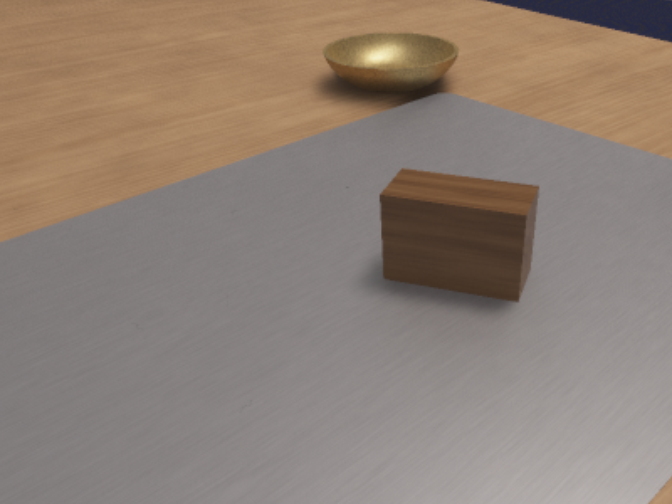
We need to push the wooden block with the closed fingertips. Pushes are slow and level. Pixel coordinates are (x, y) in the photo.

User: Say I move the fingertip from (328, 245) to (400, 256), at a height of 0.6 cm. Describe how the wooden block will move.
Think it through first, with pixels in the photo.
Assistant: In the photo, it goes mostly right.
The center of mass is at (459, 233). Projected to the push's height, it's at (458, 260).
The push's line passes through the center of mass.
Pushing right, through the center of mass, slides it with almost no turn.
Answer: It slides along with almost no turn.
